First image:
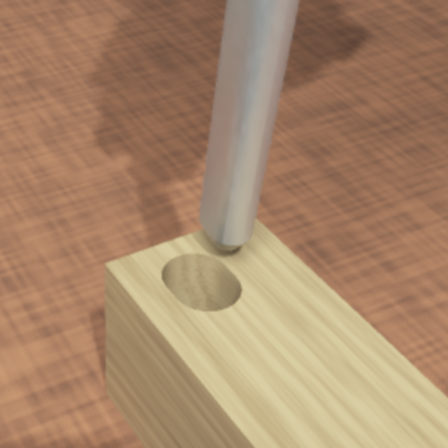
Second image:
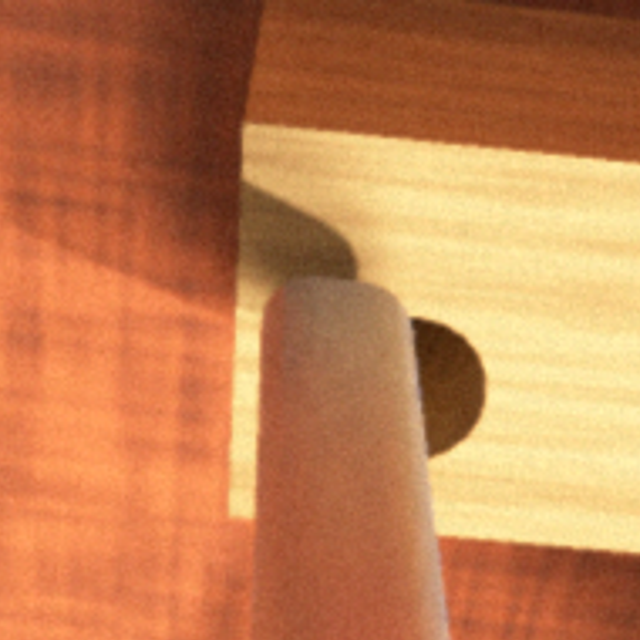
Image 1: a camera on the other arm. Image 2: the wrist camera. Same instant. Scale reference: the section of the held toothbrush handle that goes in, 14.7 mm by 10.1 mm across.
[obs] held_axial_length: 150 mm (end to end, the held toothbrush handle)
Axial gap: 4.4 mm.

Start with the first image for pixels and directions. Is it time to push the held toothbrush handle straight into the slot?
Not yet. Shift the held toothbrush handle 4 mm left and 11 mm closer to the camera. Then slide it straight in.
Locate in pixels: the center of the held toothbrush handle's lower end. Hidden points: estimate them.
(223, 238)
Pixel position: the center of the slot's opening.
(201, 281)
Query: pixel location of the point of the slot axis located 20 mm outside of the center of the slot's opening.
(209, 210)
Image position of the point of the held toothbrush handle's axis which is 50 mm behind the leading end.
(257, 31)
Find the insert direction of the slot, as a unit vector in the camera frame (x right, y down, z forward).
[0.01, 0.65, 0.76]
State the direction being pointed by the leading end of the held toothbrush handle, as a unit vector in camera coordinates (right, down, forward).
[-0.01, 0.62, 0.78]
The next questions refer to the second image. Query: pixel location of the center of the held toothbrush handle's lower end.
(335, 312)
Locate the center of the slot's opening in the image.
(388, 389)
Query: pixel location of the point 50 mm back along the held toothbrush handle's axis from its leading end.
(348, 598)
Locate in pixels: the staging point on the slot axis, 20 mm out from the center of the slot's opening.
(389, 487)
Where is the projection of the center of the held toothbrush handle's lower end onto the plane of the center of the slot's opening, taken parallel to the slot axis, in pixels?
(336, 293)
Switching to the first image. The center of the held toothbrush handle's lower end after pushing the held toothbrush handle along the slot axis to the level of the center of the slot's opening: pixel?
(221, 253)
